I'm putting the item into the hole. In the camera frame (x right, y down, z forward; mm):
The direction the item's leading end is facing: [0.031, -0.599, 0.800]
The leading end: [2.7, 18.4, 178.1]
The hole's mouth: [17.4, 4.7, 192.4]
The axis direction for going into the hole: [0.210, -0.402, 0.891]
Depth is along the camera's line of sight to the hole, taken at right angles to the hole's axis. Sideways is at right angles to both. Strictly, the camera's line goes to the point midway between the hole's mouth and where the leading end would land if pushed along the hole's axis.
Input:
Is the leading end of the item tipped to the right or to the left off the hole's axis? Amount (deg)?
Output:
Left, 13 degrees

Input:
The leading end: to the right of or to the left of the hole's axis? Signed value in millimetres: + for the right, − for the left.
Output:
-8.3

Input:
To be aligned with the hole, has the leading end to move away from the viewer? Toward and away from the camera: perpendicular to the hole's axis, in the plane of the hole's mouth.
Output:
No

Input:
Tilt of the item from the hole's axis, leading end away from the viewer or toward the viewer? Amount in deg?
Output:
Toward, 9 degrees
